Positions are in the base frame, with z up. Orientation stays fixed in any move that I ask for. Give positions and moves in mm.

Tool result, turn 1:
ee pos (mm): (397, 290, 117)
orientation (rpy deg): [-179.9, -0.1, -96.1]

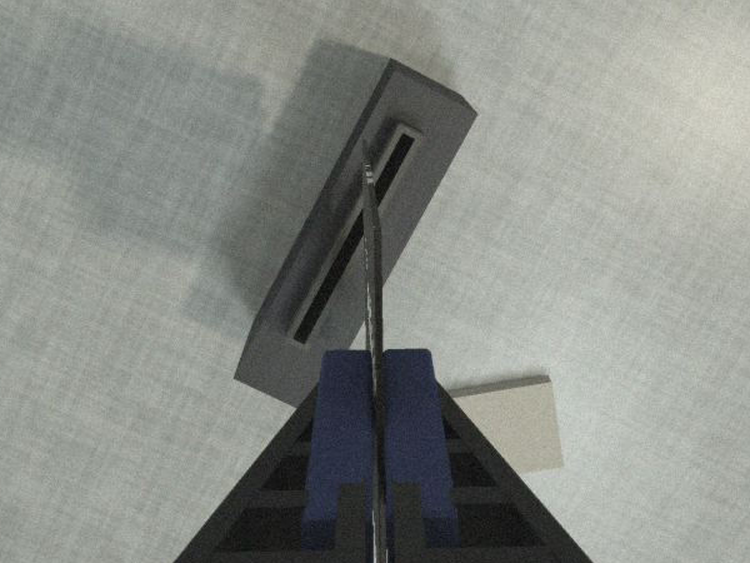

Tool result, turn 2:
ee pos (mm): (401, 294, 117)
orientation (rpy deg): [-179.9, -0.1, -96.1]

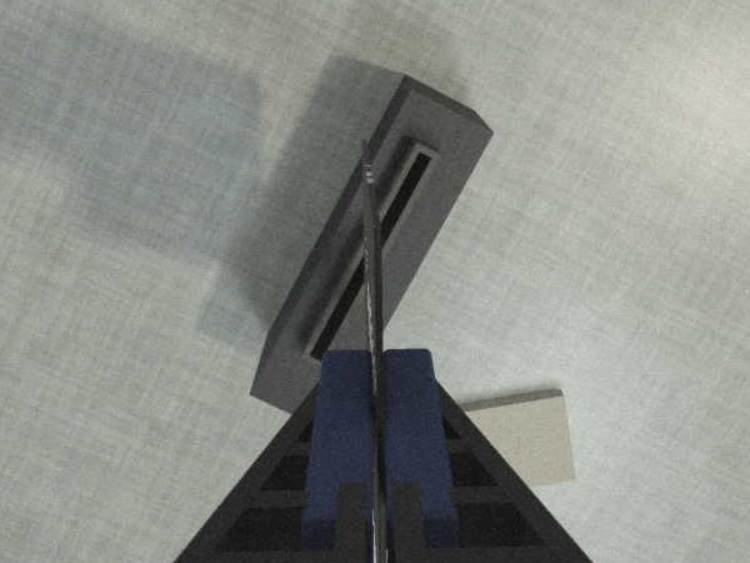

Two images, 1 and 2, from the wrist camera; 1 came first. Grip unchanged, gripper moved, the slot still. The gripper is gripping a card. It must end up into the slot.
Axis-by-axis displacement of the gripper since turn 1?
(4, 4, 0)
